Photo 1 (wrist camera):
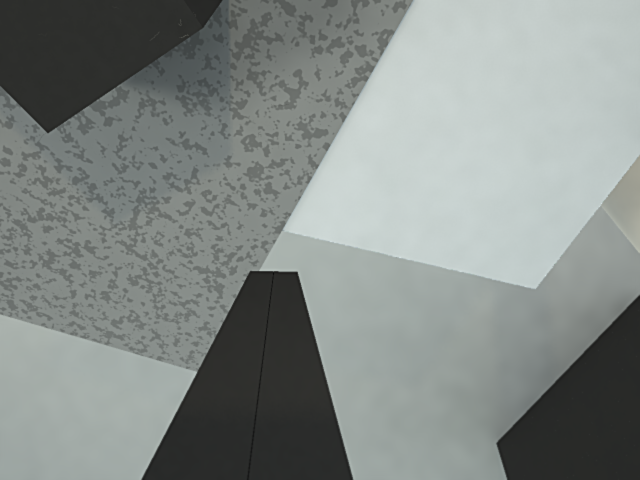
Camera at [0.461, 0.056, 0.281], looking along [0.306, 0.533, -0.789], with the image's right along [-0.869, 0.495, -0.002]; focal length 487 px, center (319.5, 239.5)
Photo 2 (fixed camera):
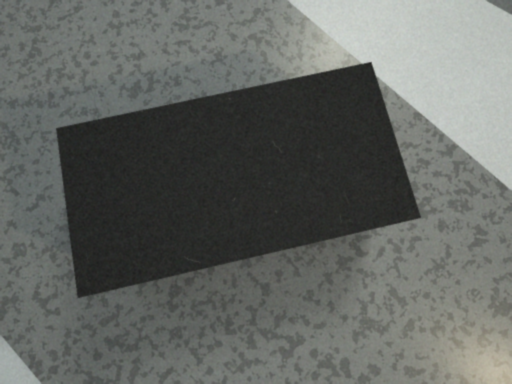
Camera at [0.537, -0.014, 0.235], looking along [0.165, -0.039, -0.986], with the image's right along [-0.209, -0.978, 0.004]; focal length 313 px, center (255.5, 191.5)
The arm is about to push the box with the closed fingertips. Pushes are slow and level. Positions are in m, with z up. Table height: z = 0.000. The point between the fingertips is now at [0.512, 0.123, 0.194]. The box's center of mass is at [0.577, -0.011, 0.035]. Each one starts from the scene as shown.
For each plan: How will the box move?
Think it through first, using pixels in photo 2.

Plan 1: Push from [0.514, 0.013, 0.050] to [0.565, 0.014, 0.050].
Center of mass: [237, 184]
Path: [216, 294] to [199, 208]
Looking along the push, its line passes 0.025 m left of the center of mass.
Pushing on the left turns it clockwise.
Answer: It slides, and turns clockwise by about 20° (seen from above).

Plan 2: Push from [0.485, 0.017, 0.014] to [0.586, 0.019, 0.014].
Center of mass: [237, 184]
Path: [225, 332] to [196, 187]
Looking along the push, its line passes 0.030 m left of the center of mass.
Pushing on the left turns it clockwise.
Answer: It slides, and turns clockwise by about 35° (seen from above).

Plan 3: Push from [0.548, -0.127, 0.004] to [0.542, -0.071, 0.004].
Center of mass: [237, 184]
Path: [399, 199] to [329, 222]
Looking along the push, its line passes 0.042 m left of the center of mass.
Pushing on the left turns it clockwise.
Answer: It slides, and turns clockwise by about 15° (seen from above).

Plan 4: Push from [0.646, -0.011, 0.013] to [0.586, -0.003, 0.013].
Center of mass: [237, 184]
Path: [220, 102] to [226, 180]
Looking along the push, its line passes 0.009 m right of the center of mass.
Pushing on the right turns it counterclockwise.
Answer: It slides, and turns counterclockwise by about 15° (seen from above).

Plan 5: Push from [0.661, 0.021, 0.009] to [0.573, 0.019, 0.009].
Center of mass: [237, 184]
Path: [178, 96] to [200, 206]
Looking along the push, its line passes 0.031 m right of the center of mass.
Pushing on the right turns it counterclockwise.
Answer: It slides, and turns counterclockwise by about 30° (seen from above).

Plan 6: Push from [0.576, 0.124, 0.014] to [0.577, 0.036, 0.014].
Center of mass: [237, 184]
Path: [50, 232] to [174, 204]
The line of the push goes through the center of mass.
That leaves almost no lever to turn it.
Answer: It slides along with almost no turn.
